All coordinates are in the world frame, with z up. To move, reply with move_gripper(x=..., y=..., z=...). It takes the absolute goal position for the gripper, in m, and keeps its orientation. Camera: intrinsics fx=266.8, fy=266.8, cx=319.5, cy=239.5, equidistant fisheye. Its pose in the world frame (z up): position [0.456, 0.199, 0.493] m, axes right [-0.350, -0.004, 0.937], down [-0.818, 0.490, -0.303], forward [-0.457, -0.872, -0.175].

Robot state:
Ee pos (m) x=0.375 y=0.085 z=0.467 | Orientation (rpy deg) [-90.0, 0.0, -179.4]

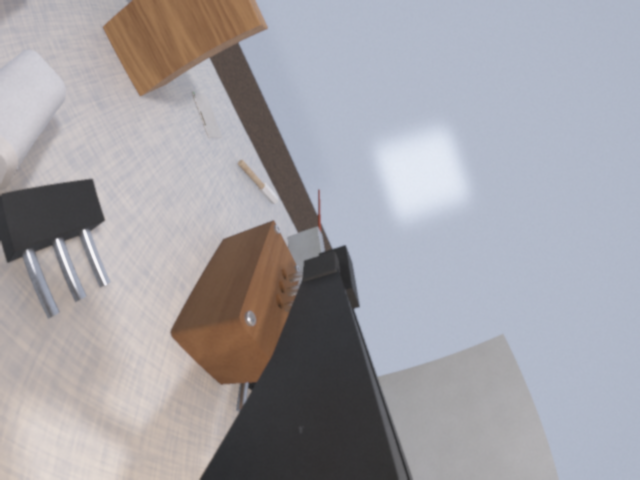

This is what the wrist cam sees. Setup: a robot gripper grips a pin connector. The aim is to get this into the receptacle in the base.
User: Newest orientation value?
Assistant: [-90.0, 0.0, -179.4]
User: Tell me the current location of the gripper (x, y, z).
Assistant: x=0.375 y=0.085 z=0.467
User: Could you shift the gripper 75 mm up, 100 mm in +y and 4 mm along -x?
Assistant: move_gripper(x=0.371, y=0.185, z=0.542)
